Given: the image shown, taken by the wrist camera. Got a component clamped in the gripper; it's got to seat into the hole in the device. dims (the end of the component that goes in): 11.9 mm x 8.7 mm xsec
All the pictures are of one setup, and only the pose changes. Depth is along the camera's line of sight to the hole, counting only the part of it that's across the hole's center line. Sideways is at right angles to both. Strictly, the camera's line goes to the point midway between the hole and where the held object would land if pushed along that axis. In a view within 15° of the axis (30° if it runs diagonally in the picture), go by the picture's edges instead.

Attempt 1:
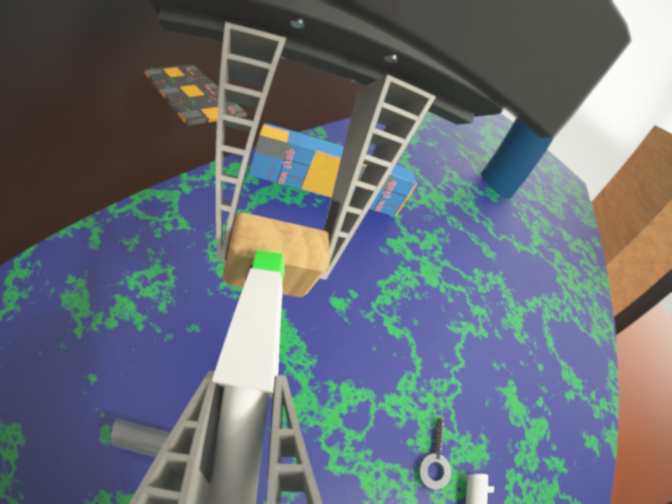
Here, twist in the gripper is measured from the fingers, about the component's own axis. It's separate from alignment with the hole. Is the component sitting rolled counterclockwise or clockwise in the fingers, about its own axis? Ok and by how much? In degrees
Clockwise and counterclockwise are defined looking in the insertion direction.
0°
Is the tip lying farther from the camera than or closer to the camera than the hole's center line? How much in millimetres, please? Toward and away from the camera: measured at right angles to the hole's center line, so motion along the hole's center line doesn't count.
Closer, 14 mm
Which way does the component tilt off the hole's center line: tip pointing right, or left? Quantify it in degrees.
Right, 5°
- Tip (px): [271, 259]
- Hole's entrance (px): [261, 275]
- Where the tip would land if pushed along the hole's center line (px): [271, 256]

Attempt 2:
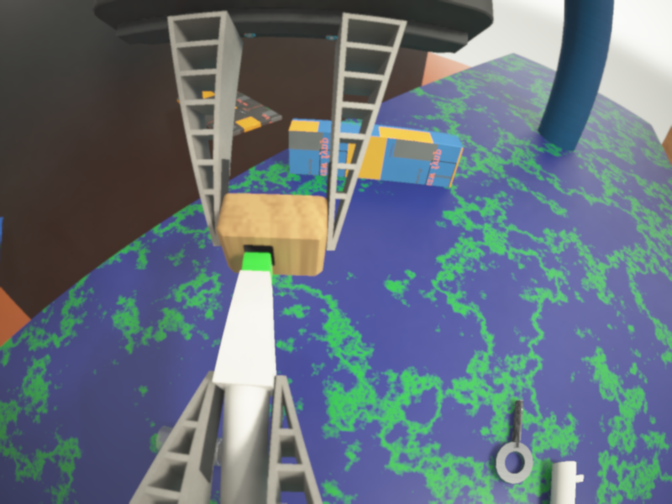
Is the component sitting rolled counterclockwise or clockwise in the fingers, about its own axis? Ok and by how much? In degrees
0°
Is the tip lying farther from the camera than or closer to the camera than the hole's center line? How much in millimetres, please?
0 mm
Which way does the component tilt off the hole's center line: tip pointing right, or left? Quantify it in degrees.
0°
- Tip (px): [258, 261]
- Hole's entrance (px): [259, 255]
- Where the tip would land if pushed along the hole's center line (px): [259, 255]

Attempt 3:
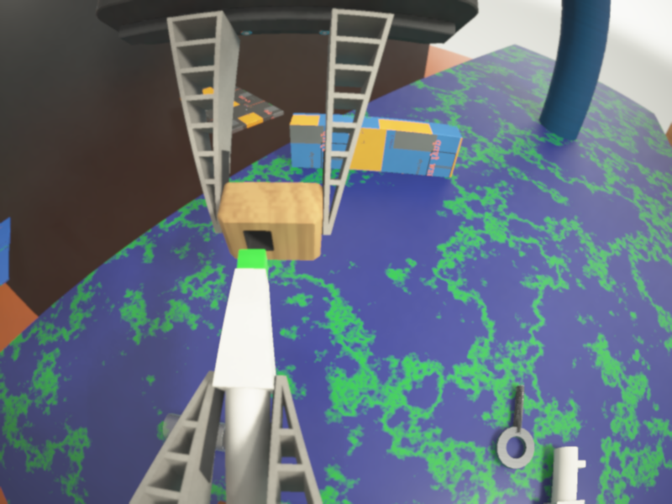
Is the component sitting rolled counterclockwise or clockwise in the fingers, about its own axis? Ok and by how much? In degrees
0°
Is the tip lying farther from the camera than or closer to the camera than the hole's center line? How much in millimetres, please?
Closer, 5 mm
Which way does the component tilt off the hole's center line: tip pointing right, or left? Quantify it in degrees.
Left, 2°
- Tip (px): [254, 257]
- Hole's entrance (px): [259, 241]
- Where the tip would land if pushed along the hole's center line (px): [257, 232]

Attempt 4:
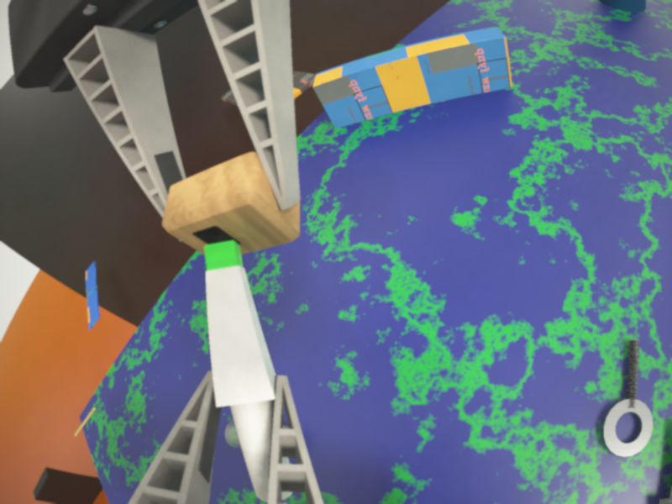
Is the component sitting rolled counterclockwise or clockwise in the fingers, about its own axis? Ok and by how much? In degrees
Clockwise, 3°
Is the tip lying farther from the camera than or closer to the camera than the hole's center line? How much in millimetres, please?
Closer, 6 mm
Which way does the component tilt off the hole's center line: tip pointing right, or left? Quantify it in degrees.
Left, 14°
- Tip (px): [222, 245]
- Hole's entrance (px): [216, 238]
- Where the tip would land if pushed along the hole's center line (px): [224, 230]

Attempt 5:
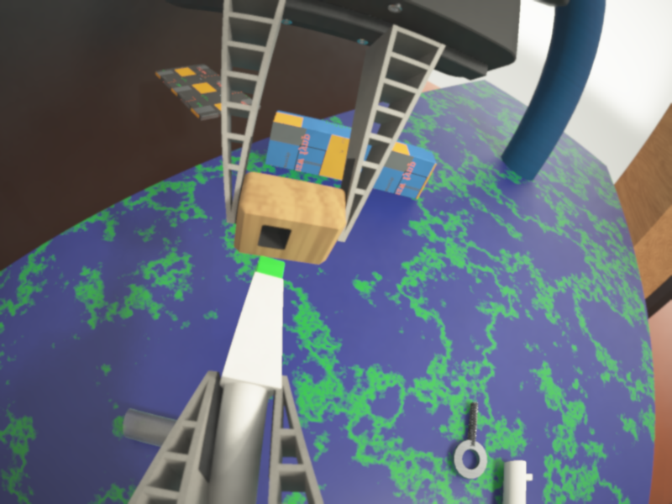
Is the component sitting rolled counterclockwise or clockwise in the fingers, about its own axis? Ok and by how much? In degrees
Clockwise, 16°
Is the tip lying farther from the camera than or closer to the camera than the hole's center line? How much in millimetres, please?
Farther, 6 mm
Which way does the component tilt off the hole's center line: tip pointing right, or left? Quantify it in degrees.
Right, 5°
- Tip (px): [268, 267]
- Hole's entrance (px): [274, 238]
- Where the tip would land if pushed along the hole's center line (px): [271, 247]

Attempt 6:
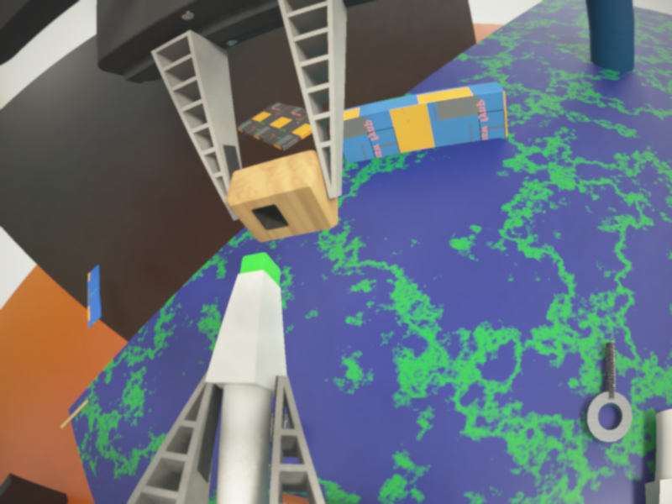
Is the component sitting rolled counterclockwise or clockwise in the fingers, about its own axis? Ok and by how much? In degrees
Counterclockwise, 22°
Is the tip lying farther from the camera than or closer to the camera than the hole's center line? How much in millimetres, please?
0 mm
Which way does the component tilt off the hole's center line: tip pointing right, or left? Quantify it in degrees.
0°
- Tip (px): [262, 263]
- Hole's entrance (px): [270, 217]
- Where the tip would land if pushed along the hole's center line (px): [268, 217]

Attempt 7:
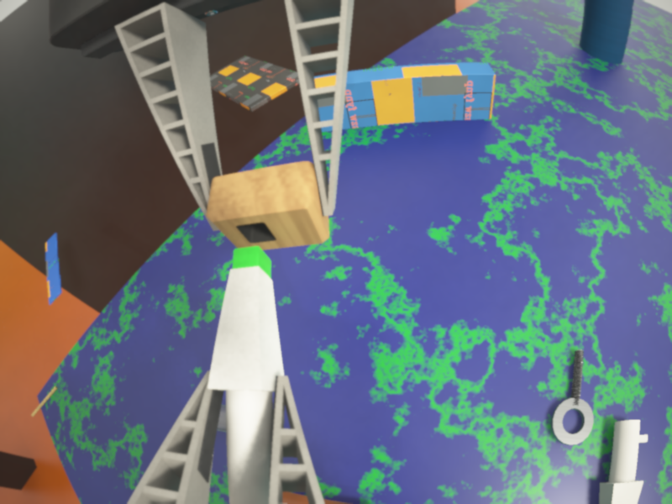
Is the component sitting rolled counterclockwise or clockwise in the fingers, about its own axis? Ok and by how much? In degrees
Counterclockwise, 15°
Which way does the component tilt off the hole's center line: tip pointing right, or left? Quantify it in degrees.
0°
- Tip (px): [253, 254]
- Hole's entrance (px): [256, 233]
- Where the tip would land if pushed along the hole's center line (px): [254, 233]

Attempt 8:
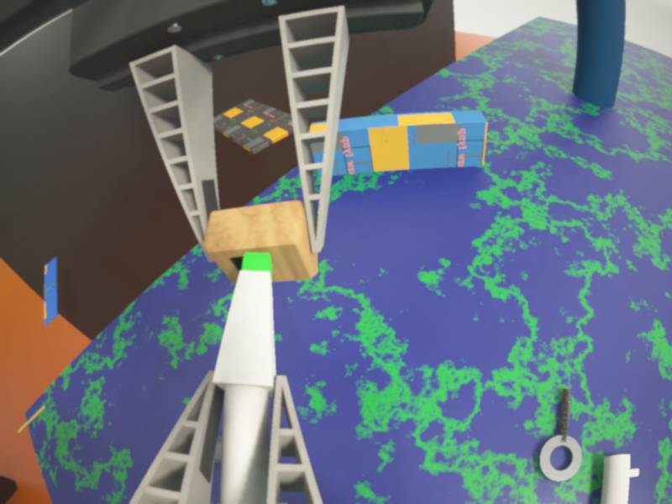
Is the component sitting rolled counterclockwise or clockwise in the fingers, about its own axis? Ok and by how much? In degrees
0°
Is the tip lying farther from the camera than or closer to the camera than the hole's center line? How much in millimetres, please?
Closer, 6 mm
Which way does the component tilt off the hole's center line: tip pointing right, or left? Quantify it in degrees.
0°
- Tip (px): [258, 261]
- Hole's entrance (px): [248, 266]
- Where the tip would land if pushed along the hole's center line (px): [259, 258]
